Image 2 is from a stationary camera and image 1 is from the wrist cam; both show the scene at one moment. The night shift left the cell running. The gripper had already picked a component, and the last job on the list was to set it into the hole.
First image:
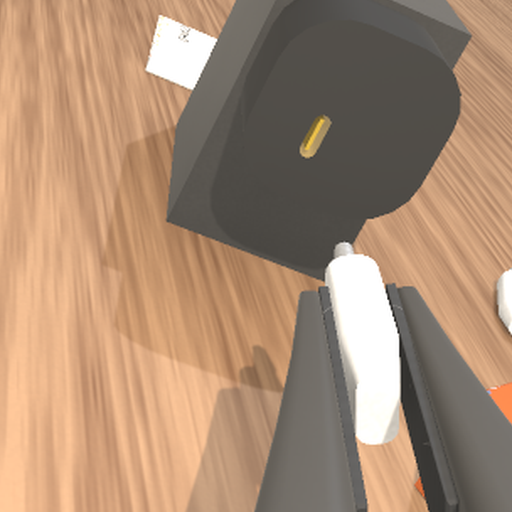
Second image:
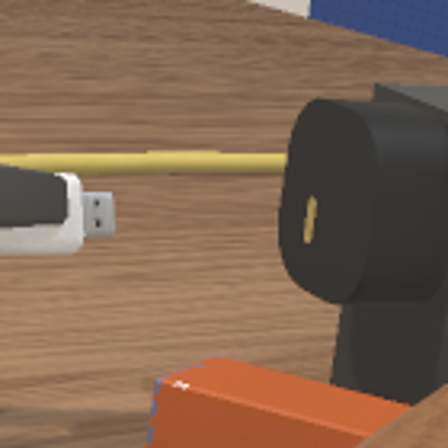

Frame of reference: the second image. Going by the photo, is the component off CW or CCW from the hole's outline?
It's off 26° CCW.

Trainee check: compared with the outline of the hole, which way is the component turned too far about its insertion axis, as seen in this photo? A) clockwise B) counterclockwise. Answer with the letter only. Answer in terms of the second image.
B
